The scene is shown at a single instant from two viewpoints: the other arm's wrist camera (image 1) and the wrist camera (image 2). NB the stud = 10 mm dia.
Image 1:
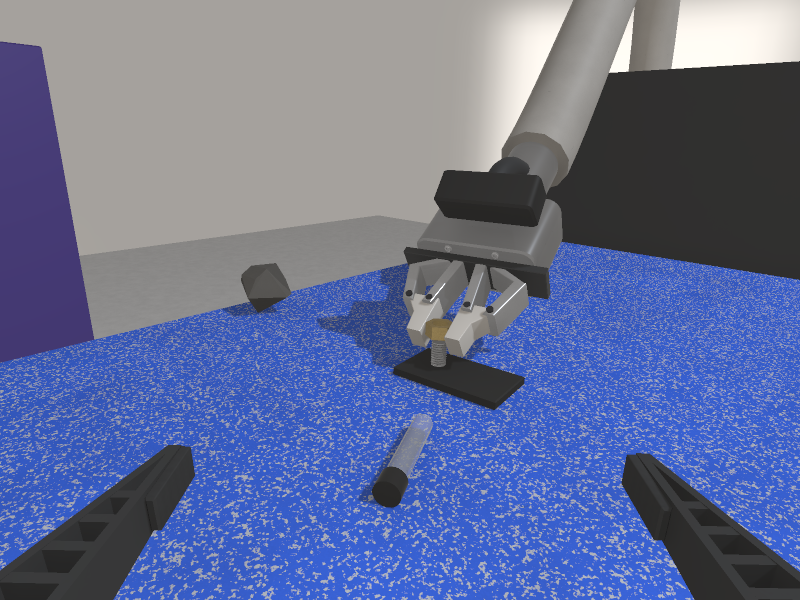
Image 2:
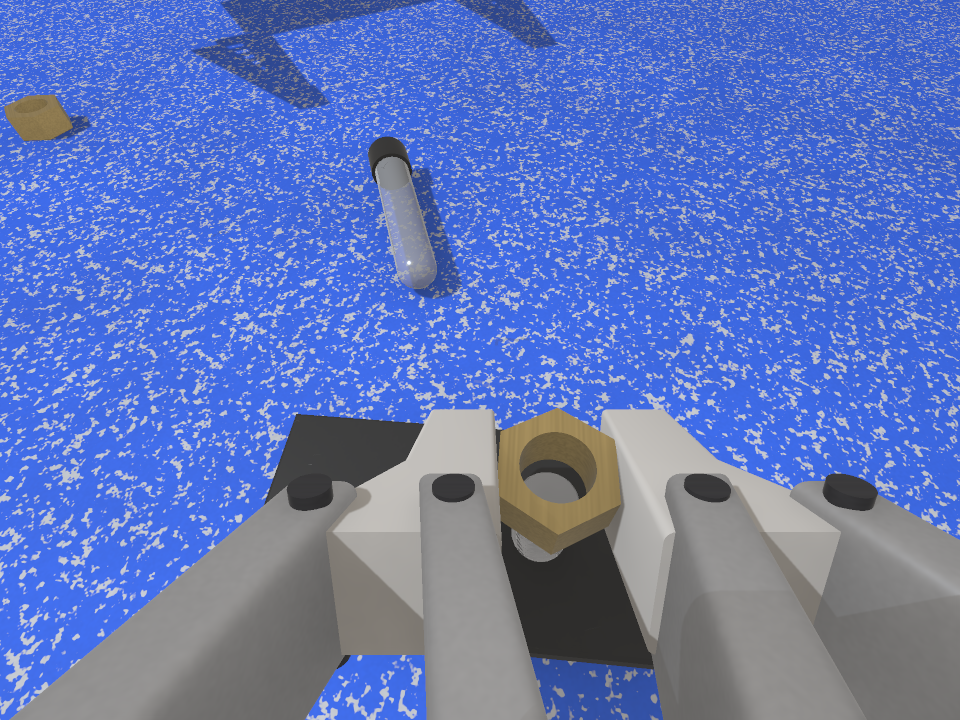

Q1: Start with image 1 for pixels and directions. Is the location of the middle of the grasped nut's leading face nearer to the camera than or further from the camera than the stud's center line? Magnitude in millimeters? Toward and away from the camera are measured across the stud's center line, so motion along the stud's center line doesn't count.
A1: Further, 0.1 mm

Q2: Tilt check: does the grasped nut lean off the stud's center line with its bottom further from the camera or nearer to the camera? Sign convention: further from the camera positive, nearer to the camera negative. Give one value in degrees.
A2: 0
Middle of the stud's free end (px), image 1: (439,341)
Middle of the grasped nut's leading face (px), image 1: (439,335)
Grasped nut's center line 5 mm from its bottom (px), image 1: (440,328)
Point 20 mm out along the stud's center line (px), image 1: (440,311)
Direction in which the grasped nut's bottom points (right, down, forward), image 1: [-0.03, 0.95, 0.31]
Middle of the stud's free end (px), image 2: (548,500)
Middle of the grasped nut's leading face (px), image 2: (551,491)
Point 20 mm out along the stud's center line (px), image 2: (565,436)
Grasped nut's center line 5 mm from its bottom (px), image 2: (554,477)
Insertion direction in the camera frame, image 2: [0.00, 0.61, 0.79]
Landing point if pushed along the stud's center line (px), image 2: (548,500)
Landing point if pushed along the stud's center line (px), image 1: (439,341)

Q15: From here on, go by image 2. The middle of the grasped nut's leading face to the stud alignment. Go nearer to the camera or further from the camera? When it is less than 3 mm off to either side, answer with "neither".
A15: neither

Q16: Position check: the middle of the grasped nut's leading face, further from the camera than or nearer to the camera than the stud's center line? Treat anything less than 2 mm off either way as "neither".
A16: neither

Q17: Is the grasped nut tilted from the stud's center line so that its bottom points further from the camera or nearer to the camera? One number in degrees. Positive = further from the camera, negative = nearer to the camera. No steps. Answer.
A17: 0

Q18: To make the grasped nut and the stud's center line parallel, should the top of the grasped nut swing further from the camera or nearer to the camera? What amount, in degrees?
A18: 0°
